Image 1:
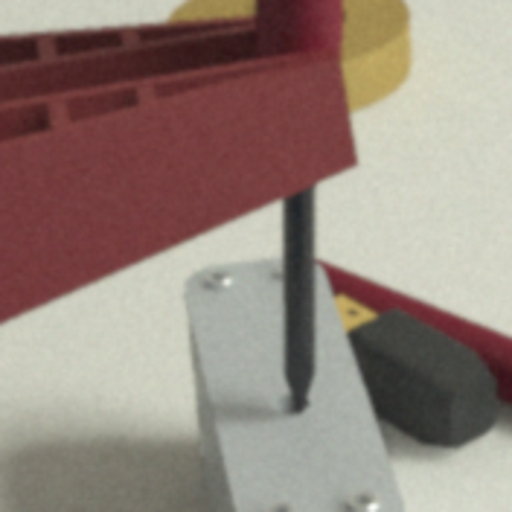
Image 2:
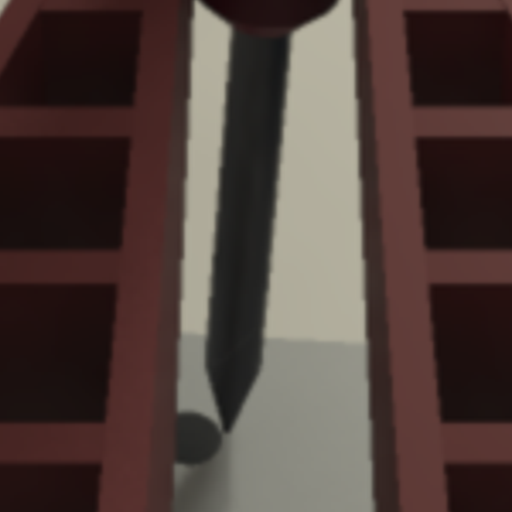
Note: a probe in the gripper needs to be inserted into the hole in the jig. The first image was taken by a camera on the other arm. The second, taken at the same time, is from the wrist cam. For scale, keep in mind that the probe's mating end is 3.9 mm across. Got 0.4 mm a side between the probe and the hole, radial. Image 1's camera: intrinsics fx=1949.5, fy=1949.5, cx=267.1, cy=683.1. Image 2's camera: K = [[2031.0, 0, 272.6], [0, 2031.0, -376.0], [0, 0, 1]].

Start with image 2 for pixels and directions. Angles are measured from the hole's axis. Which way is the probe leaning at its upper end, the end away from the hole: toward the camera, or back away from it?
Back away from it

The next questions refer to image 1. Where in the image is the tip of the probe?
(299, 413)

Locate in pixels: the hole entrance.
(291, 404)

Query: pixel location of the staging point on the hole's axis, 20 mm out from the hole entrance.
(281, 260)

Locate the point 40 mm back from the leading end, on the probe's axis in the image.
(299, 105)

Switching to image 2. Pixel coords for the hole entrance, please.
(188, 437)

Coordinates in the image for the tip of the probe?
(227, 430)

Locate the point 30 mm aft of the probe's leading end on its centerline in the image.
(259, 60)

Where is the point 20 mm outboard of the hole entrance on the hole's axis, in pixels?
(204, 207)

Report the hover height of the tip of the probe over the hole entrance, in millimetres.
0 mm

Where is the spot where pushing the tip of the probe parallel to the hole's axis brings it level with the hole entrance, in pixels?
(226, 432)

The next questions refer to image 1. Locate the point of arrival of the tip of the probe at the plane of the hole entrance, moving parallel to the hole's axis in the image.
(299, 414)

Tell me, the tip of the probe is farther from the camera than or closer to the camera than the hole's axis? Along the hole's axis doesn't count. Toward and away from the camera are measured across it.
Closer

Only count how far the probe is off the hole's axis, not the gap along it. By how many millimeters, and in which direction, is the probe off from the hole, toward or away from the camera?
3 mm toward the camera

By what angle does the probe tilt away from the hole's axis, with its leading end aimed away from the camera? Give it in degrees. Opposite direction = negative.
0
